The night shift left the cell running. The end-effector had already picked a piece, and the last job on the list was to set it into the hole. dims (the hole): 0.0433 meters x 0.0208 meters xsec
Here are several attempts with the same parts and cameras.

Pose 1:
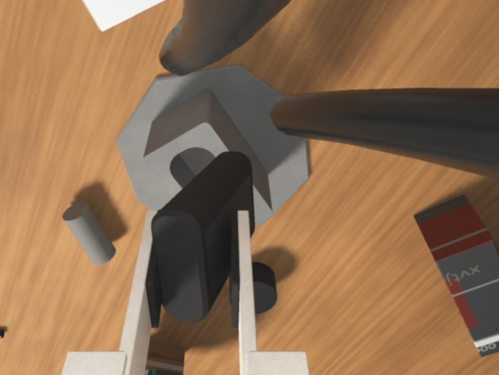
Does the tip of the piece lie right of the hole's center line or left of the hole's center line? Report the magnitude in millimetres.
right, 11 mm
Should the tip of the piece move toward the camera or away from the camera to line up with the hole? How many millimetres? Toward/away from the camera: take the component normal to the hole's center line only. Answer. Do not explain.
away, 5 mm

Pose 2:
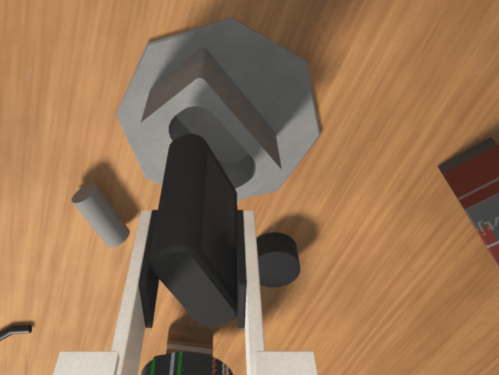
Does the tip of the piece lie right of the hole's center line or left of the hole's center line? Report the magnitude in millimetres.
left, 3 mm
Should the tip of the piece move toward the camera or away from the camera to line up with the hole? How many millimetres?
toward, 3 mm

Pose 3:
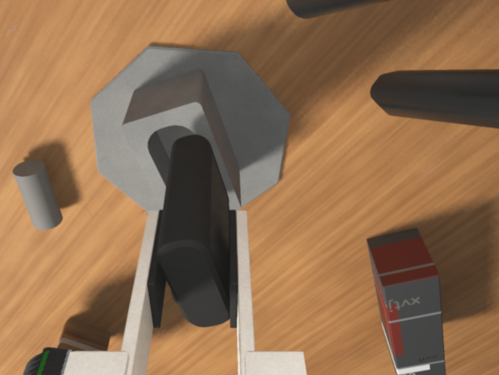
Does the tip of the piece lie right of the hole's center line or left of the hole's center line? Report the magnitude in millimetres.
right, 7 mm
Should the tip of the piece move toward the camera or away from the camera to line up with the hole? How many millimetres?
away, 4 mm

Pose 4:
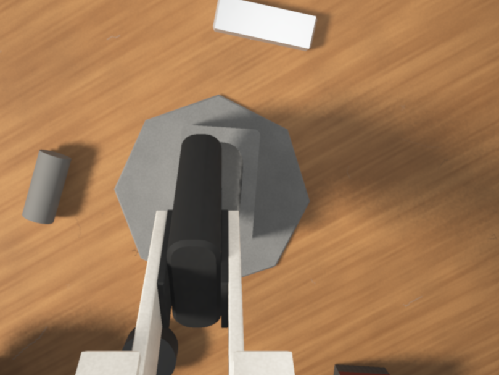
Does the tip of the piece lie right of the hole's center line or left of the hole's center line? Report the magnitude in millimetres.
left, 6 mm
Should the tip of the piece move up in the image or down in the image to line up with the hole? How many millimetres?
down, 9 mm

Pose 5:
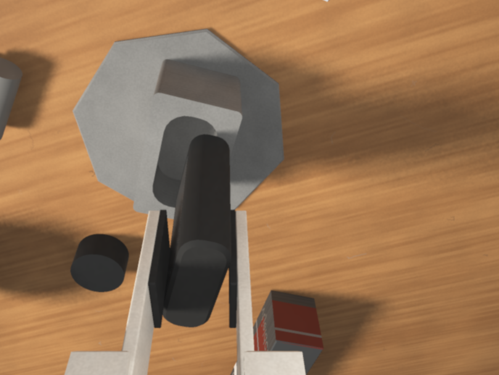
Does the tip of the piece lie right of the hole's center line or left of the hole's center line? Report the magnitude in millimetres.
right, 8 mm
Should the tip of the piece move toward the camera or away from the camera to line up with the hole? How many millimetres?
toward, 3 mm

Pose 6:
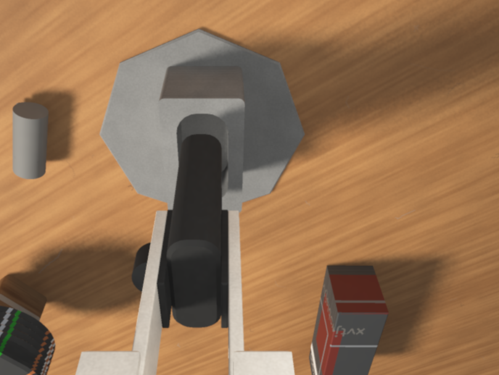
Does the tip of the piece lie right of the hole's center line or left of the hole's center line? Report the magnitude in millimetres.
0 mm
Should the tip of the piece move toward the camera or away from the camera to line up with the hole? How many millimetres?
0 mm

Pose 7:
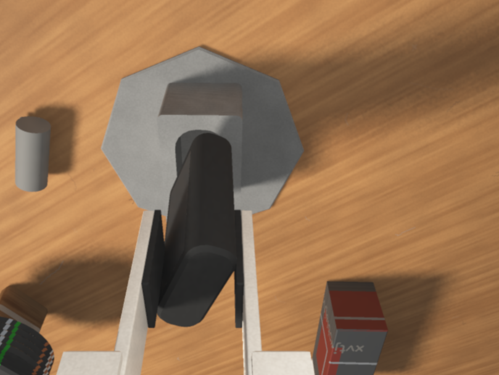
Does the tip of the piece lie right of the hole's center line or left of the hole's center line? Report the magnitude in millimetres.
left, 1 mm
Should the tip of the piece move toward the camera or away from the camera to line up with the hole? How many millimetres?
away, 7 mm

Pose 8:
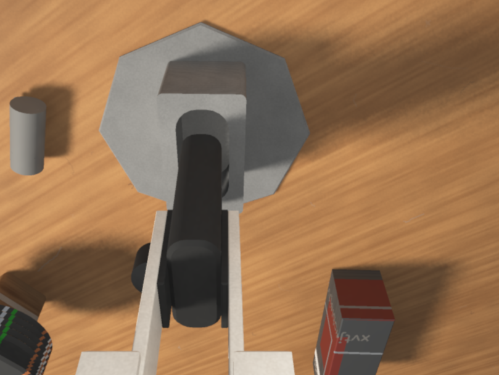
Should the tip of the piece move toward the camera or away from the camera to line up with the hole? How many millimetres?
toward, 4 mm
